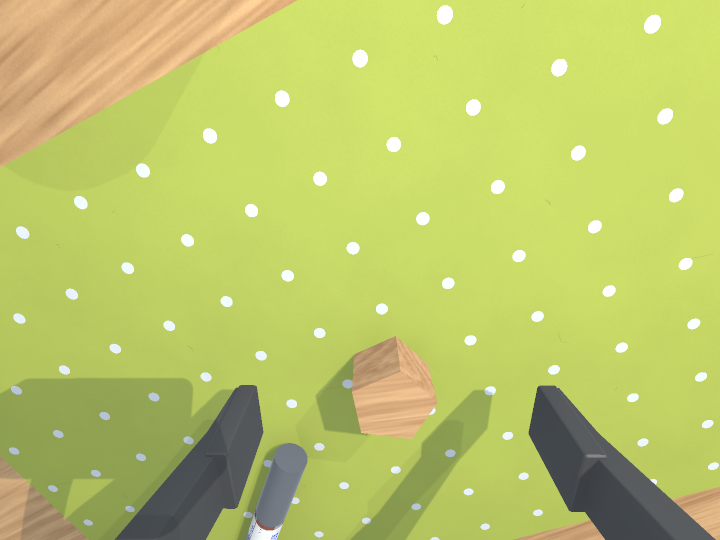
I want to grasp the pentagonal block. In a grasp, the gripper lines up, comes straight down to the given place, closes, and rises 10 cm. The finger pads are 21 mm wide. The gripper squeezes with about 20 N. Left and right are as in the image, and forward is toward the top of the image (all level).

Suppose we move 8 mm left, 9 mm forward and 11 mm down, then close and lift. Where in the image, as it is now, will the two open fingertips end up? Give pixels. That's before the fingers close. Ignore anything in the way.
[245, 373] and [504, 373]

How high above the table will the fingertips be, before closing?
13 mm

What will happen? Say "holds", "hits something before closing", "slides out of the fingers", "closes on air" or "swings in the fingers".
holds
